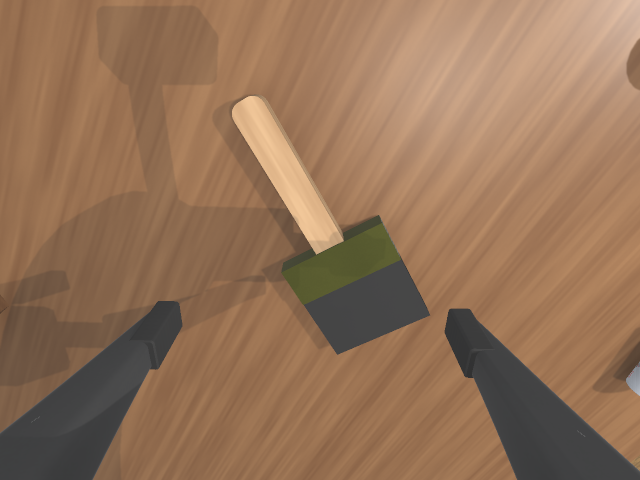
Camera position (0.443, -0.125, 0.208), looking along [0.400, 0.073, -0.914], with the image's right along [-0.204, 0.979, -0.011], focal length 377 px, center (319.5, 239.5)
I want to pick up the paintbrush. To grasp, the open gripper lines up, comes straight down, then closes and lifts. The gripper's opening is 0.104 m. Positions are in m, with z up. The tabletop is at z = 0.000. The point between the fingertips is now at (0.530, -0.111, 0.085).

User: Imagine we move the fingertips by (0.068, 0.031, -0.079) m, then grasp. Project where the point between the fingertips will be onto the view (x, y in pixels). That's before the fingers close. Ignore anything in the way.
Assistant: (342, 337)

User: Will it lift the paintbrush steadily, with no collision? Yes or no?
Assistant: No
